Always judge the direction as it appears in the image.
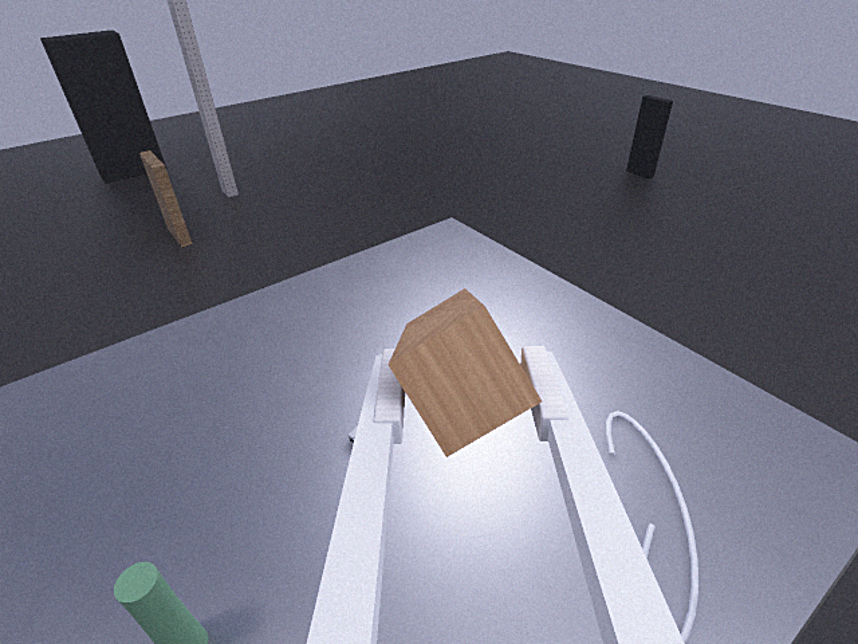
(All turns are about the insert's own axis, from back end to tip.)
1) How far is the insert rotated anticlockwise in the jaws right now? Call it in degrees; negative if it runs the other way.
30
